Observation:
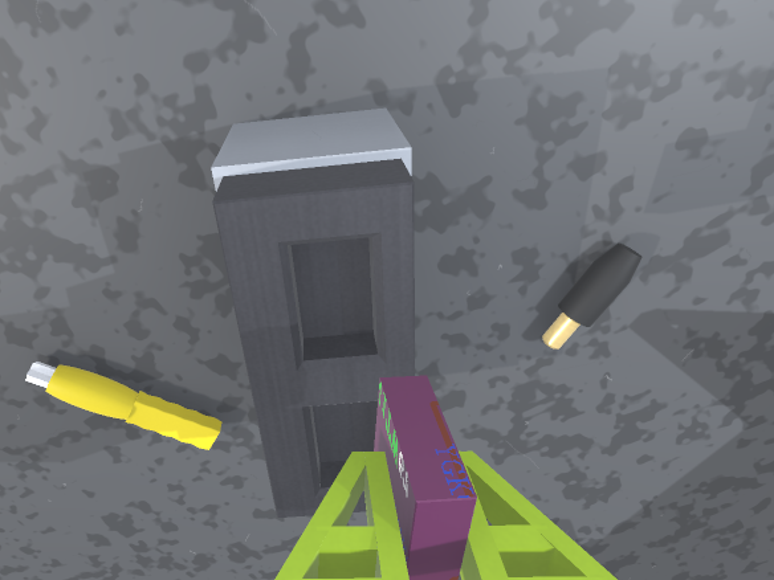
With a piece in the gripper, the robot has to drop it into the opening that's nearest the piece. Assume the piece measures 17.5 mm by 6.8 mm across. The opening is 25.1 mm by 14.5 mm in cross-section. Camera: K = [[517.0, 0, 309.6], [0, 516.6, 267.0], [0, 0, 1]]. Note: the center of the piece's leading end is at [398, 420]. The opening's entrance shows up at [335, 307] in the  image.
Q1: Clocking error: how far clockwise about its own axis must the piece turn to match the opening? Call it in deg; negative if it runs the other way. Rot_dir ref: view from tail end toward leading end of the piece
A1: -6
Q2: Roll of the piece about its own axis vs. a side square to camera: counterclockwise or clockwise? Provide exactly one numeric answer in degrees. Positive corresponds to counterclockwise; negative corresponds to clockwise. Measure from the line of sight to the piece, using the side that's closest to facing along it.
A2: -17
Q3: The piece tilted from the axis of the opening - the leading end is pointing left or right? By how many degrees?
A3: left, 4°
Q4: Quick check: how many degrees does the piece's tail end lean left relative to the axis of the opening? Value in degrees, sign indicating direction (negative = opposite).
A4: -4
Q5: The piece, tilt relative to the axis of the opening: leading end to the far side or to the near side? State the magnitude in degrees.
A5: 0°
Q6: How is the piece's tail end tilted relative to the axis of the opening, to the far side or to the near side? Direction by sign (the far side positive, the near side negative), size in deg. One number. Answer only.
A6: 0
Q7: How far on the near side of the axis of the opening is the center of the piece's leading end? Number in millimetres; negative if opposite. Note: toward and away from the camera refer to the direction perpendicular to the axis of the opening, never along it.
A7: -8
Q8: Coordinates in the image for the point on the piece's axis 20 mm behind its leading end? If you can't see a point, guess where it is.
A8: [436, 545]
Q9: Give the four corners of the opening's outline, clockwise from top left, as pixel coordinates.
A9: [287, 248], [373, 240], [378, 358], [303, 365]
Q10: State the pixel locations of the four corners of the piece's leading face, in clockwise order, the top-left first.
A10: [379, 376], [426, 374], [414, 460], [372, 462]
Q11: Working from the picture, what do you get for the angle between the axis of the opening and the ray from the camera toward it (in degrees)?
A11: 33°
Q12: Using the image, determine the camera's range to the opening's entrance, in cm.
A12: 9.3 cm
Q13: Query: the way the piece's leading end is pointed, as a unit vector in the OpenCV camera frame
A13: [-0.07, -0.47, 0.88]
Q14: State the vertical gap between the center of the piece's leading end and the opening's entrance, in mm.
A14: 20 mm
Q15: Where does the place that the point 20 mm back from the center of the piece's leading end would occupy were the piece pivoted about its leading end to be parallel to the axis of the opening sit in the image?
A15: [425, 547]
